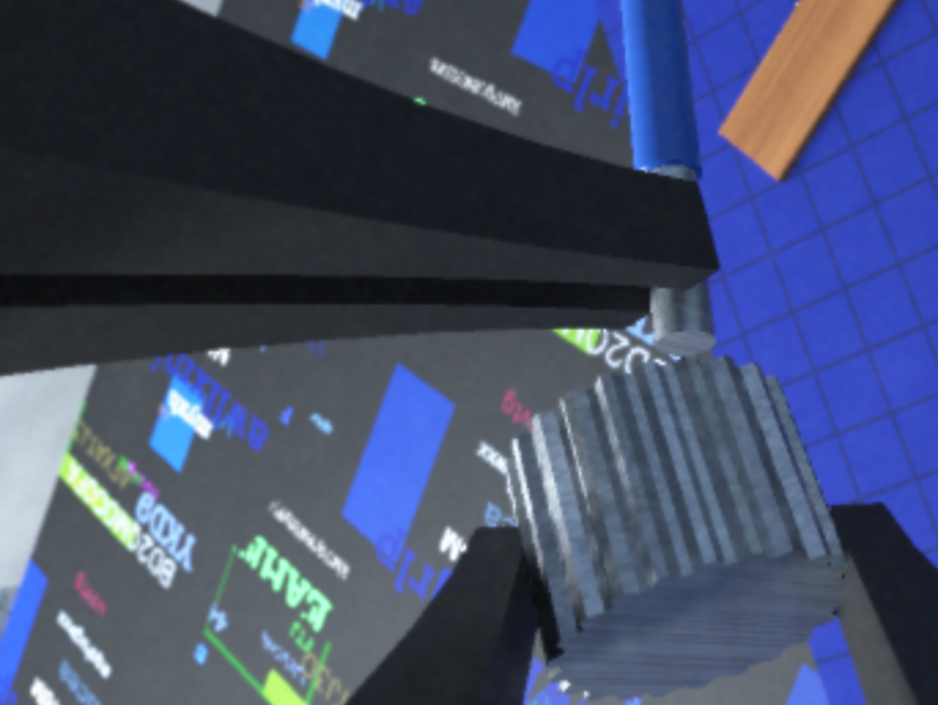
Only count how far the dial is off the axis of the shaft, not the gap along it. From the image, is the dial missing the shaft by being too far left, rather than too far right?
Yes
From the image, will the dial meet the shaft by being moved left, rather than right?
No
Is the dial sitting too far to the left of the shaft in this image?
Yes
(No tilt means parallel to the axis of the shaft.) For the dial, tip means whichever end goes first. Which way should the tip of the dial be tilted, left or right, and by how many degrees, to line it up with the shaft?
Right, 11 degrees
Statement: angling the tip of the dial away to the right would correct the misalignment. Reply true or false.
true
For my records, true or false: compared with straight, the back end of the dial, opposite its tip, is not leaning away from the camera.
True
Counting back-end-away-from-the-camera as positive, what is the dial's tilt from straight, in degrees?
-8 degrees
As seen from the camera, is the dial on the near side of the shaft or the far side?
near
